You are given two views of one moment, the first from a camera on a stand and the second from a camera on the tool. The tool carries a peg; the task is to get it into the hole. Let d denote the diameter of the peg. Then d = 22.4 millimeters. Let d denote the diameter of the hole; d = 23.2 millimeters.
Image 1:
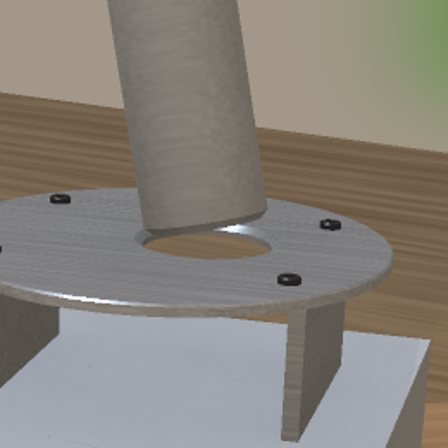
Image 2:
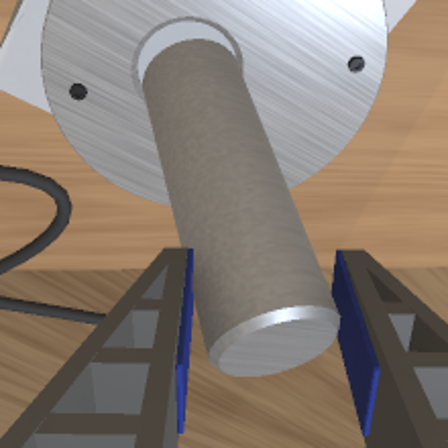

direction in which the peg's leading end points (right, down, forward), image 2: [-0.23, -0.77, 0.60]
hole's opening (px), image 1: (207, 239)
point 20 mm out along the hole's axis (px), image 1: (212, 128)
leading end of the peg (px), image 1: (206, 225)
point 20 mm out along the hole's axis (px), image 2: (195, 115)
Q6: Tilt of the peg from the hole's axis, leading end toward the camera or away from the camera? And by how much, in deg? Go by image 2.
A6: 13.3° toward
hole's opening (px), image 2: (188, 71)
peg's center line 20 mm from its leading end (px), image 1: (189, 113)
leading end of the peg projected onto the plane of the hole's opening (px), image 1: (206, 239)
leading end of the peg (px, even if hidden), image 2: (190, 76)
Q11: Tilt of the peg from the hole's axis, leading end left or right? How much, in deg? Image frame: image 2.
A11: 5.6° left
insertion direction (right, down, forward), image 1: [-0.03, 0.93, 0.36]
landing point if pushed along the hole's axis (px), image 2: (189, 71)
